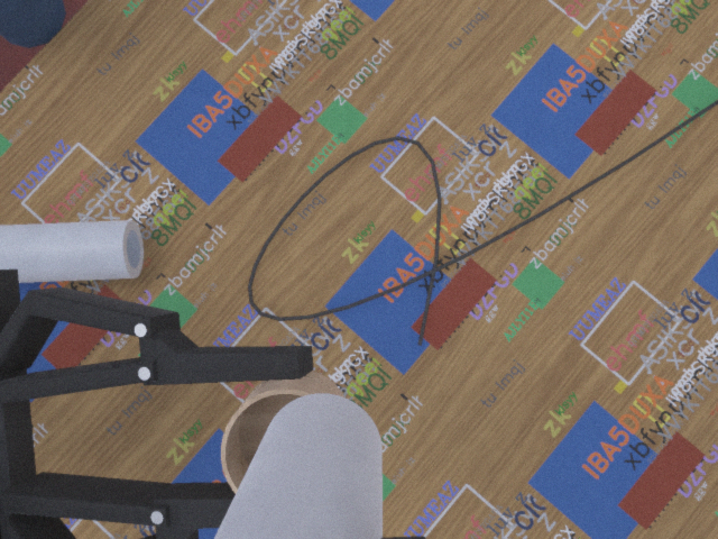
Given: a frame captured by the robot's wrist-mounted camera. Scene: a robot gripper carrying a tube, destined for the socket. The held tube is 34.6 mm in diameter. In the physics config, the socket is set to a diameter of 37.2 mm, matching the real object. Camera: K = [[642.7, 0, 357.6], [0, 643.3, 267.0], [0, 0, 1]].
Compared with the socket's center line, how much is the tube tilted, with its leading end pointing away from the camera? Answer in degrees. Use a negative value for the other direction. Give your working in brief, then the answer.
If it were straight, the tube would be seen about 17° from end-on
It's seen about 23° from end-on
Its back end leans 23 - 17 = 6° away from the camera, so its leading end points toward the camera
So: -6
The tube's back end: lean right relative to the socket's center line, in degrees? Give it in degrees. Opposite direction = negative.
0
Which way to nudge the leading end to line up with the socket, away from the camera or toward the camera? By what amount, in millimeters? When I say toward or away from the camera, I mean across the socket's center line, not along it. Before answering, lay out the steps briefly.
Leading end at x=322, y=451, socket at x=285, y=453
Gap along the axis ≈ 12.5 mm
Pushed straight in, it lands at x=325, y=438
Its miss has a component of 25.3 px toward the camera
Scale that way ≈ 3.21 px/mm
Offset = 25.3 / 3.21 = 7.9 mm
So: 7.9 mm away
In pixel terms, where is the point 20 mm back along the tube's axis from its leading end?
x=315, y=481
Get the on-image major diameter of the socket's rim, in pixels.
120
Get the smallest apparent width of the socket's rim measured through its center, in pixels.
118
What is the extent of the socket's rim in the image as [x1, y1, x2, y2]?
[225, 394, 344, 513]
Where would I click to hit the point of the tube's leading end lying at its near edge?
x=339, y=395
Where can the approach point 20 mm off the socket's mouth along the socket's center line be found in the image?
x=276, y=475
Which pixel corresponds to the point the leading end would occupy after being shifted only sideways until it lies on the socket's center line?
x=280, y=466
